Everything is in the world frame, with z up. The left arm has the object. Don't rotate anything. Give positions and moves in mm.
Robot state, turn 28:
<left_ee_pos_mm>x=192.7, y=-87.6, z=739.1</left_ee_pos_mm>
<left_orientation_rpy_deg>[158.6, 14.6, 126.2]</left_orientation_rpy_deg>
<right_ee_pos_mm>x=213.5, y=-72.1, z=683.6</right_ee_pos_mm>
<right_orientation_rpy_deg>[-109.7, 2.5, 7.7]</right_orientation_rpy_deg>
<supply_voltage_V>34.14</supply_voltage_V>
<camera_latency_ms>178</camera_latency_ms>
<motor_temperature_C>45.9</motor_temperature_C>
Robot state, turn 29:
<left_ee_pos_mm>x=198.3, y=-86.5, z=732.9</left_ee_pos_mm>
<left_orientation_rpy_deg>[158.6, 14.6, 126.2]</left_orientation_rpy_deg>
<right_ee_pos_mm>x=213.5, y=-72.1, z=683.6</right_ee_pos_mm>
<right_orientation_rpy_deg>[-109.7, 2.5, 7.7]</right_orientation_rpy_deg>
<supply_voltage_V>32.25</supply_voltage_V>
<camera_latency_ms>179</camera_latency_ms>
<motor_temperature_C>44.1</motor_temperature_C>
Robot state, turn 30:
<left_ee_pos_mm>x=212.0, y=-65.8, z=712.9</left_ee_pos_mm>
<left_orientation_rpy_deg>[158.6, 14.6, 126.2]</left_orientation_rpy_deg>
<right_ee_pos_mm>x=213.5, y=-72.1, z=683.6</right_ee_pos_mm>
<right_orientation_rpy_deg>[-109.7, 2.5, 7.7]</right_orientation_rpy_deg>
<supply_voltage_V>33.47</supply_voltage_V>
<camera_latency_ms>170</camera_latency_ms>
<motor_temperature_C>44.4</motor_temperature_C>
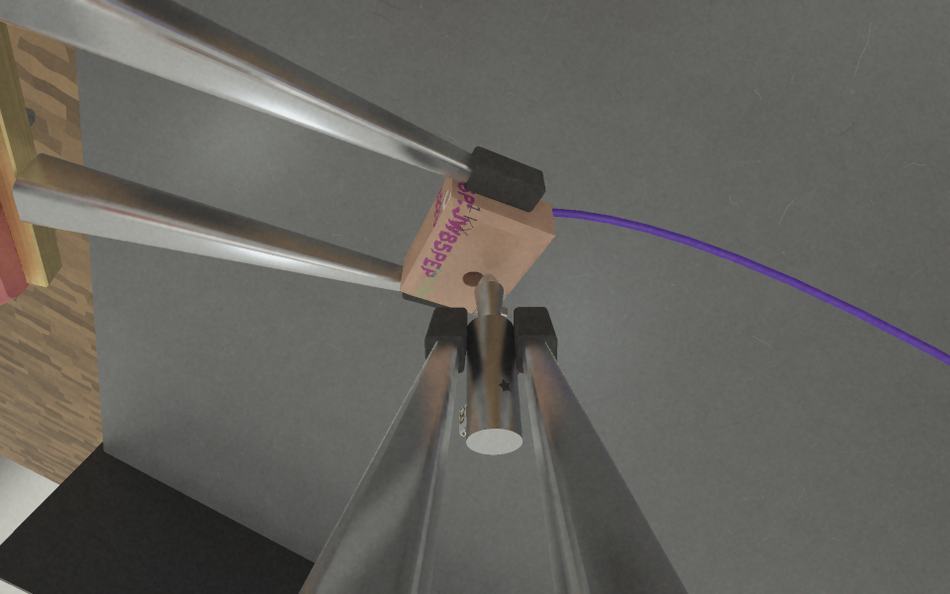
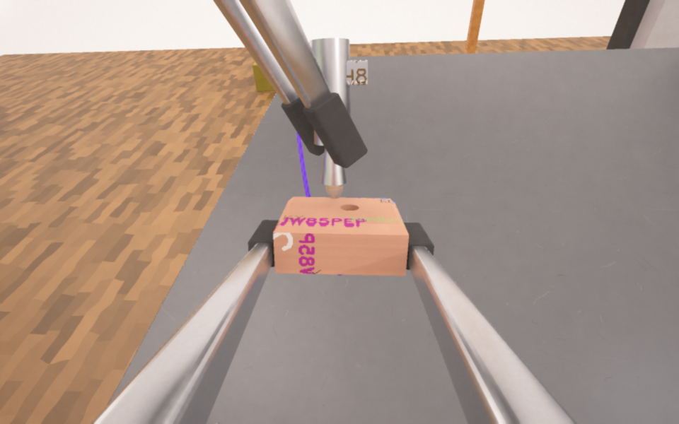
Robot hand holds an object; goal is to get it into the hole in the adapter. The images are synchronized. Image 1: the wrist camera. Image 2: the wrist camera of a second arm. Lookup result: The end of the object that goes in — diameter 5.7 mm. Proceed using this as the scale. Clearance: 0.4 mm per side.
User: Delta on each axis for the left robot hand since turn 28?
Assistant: x=19.3, y=21.8, z=-26.2
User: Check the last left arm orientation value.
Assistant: [158.6, 14.6, 126.2]
